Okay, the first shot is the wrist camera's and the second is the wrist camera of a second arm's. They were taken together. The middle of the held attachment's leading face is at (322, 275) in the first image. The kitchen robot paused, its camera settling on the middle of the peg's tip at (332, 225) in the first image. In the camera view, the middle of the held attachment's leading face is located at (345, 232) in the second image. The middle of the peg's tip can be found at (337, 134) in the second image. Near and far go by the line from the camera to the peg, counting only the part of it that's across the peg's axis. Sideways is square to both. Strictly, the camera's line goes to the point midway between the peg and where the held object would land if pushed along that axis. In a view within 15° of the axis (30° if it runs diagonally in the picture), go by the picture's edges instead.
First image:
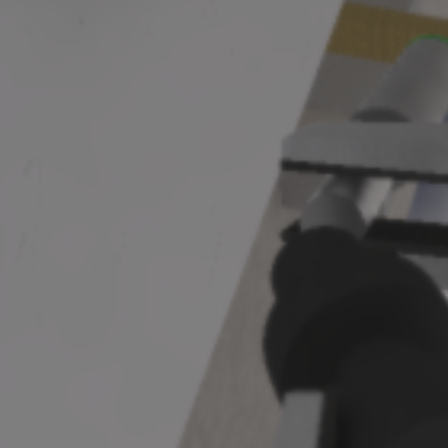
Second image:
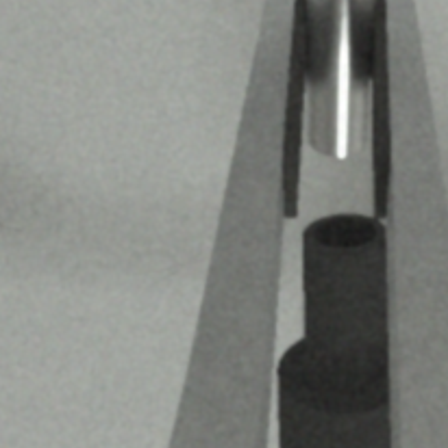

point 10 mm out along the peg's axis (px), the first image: (320, 243)
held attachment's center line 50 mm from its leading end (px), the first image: (409, 430)
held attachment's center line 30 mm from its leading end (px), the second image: (347, 401)
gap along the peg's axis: 19.3 mm
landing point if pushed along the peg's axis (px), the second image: (348, 142)
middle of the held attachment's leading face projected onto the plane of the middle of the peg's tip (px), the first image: (344, 237)
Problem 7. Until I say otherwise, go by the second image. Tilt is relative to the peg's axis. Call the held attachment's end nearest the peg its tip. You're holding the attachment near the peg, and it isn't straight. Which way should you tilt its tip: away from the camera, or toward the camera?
toward
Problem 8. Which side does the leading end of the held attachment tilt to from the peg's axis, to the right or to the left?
left
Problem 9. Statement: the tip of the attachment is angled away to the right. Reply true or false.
false
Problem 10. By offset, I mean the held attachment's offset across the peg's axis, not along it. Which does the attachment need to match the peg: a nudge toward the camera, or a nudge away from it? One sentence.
It needs a nudge away from the camera.
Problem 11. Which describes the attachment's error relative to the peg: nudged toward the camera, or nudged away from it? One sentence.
It's nudged toward the camera.
